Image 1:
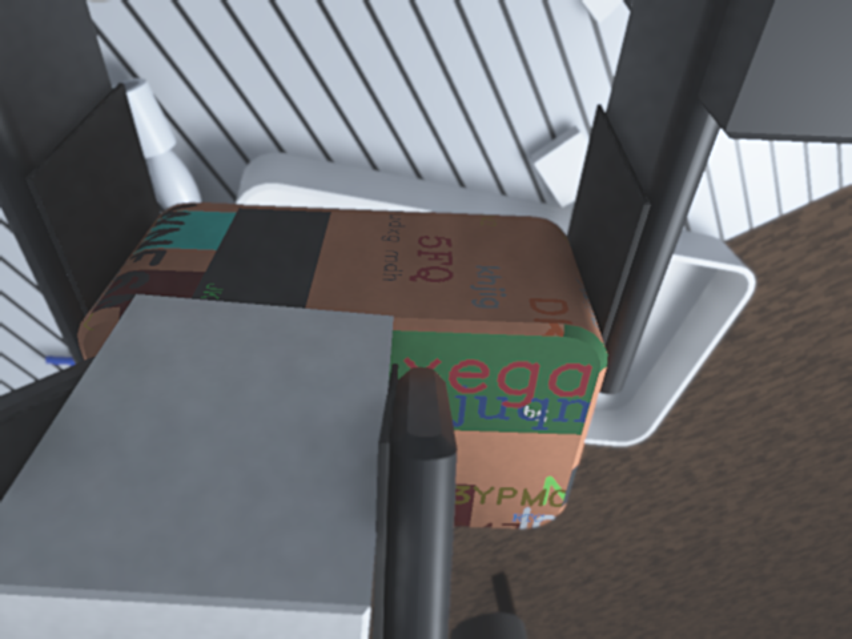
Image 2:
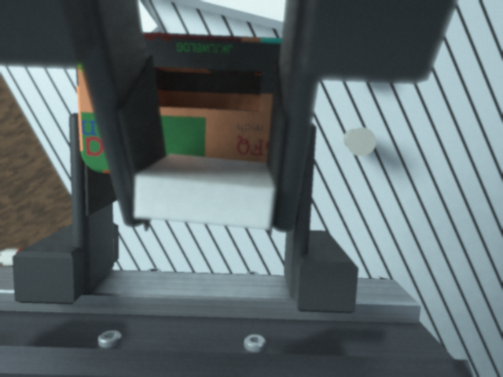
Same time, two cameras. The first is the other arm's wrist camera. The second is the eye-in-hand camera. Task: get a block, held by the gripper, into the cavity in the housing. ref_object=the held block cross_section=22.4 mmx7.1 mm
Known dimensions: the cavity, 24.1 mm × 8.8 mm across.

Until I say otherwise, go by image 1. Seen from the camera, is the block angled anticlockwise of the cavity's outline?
No

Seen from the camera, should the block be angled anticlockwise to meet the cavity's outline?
Yes

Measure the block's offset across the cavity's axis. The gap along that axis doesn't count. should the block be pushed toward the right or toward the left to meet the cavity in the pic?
toward the right

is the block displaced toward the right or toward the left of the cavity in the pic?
toward the left

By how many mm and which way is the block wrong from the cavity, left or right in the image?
7.2 mm left

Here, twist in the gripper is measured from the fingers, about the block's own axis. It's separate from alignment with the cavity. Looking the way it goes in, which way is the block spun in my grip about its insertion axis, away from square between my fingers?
Clockwise

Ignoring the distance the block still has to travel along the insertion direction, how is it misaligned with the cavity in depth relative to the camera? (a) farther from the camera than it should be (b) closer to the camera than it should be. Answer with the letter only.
b
